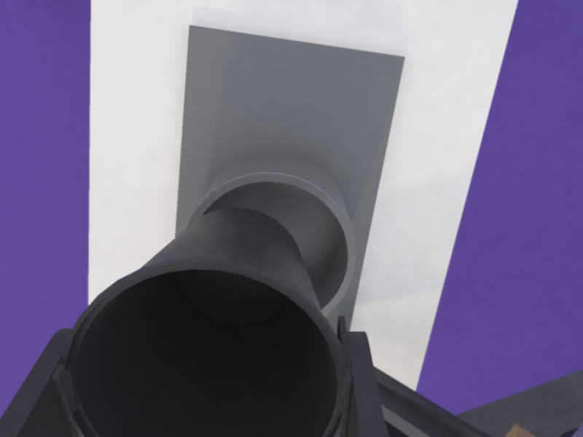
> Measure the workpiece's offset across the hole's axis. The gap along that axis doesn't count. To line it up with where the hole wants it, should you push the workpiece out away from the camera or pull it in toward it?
Pull in

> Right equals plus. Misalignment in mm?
-10 mm

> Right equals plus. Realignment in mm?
10 mm
